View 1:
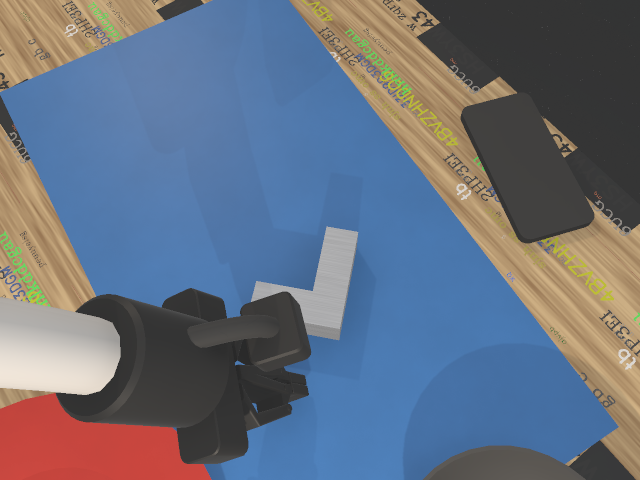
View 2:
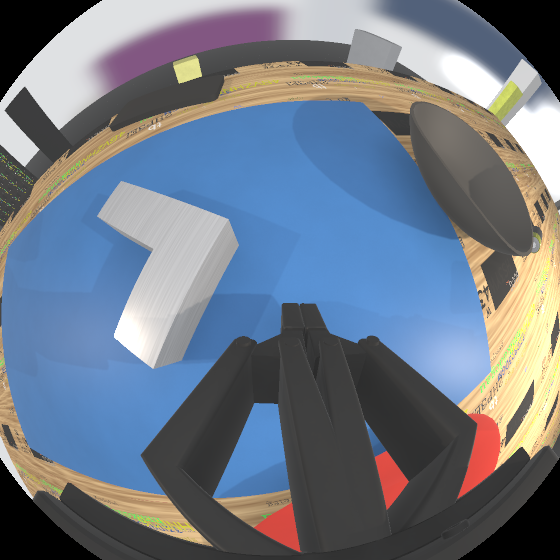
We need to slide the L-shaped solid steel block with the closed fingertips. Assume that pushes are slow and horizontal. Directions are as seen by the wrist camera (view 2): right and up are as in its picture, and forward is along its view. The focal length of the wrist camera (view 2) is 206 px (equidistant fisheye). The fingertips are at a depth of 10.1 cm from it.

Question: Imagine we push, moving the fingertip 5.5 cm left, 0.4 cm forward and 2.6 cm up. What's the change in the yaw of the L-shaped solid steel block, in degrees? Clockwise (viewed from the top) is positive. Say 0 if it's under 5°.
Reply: 0

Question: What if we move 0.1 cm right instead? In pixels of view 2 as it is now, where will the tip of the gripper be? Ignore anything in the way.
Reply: (299, 326)
